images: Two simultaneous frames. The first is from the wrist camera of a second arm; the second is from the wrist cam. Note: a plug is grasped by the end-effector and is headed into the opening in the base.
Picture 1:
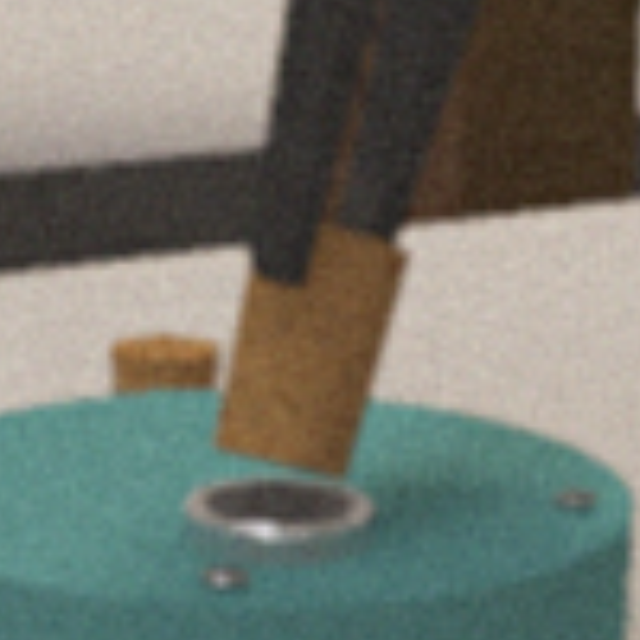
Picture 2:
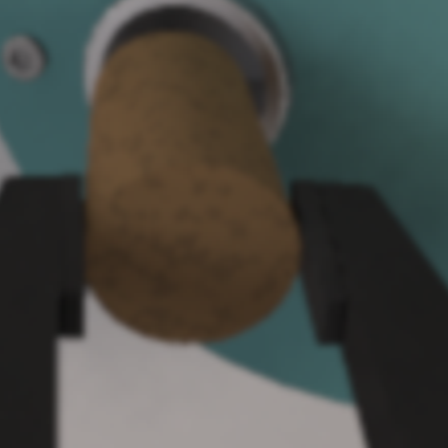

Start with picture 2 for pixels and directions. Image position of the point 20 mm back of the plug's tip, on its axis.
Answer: (183, 198)
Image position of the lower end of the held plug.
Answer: (169, 101)
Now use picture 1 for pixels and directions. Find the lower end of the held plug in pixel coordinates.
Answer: (278, 464)
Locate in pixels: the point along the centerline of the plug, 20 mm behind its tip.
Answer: (315, 312)
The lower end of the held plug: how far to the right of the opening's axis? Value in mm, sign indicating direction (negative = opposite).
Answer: -0.1
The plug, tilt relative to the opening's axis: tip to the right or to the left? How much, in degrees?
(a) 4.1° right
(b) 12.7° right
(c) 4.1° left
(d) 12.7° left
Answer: d
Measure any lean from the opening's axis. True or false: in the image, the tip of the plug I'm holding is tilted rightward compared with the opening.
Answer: False
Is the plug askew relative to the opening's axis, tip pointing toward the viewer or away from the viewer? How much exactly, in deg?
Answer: 17.1° toward
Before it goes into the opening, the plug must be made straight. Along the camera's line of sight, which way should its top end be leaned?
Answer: Toward the camera
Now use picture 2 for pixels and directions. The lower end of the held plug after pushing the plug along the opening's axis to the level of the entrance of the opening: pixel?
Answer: (181, 85)
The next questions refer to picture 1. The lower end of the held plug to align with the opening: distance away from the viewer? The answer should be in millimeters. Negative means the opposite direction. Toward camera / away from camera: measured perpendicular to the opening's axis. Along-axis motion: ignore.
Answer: -0.1
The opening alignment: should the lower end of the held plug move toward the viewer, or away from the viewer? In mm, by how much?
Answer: 0.1 mm toward
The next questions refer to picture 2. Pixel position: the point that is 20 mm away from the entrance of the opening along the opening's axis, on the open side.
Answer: (128, 153)
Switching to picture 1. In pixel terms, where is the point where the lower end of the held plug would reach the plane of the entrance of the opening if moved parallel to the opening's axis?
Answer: (277, 502)
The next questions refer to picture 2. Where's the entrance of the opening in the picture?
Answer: (181, 86)
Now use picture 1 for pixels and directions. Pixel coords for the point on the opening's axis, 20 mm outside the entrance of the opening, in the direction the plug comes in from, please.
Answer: (281, 350)
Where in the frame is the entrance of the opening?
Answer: (278, 502)
